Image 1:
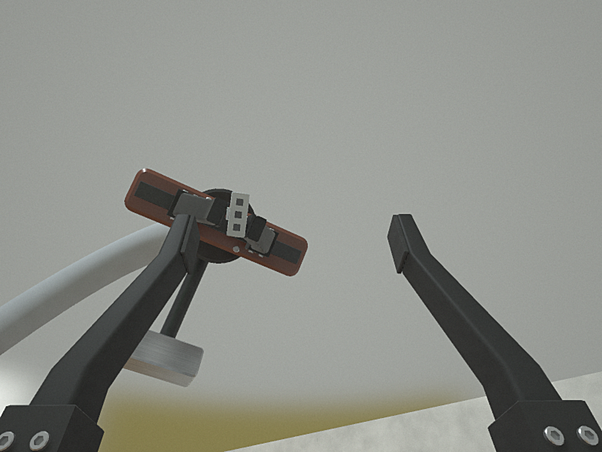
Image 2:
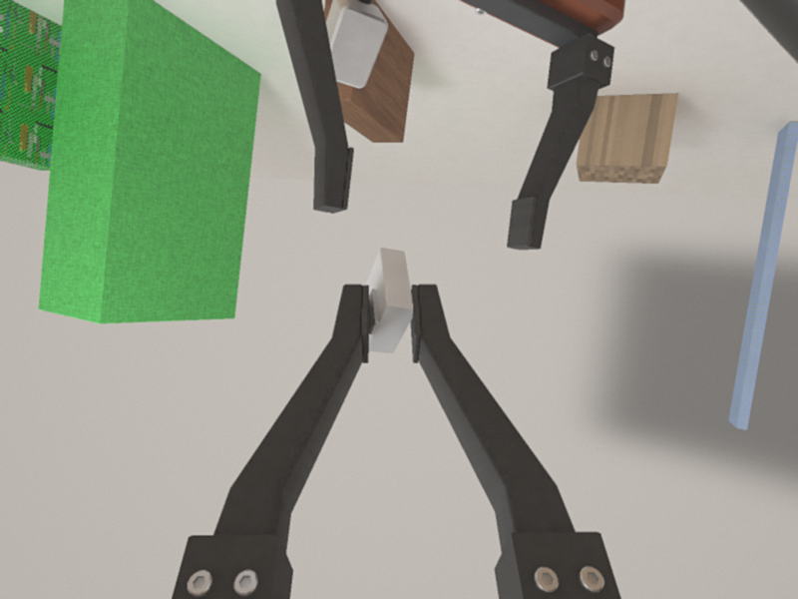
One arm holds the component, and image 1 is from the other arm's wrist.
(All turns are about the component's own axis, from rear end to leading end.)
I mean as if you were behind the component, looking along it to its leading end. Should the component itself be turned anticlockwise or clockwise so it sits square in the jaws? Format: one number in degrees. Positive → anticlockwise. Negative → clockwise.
17

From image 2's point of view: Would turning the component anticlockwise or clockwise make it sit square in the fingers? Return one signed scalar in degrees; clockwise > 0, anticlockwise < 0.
-17

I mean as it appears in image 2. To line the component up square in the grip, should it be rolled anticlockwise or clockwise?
anticlockwise

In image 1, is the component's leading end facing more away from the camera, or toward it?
toward

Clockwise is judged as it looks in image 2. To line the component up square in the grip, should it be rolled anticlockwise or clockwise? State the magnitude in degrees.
17° anticlockwise
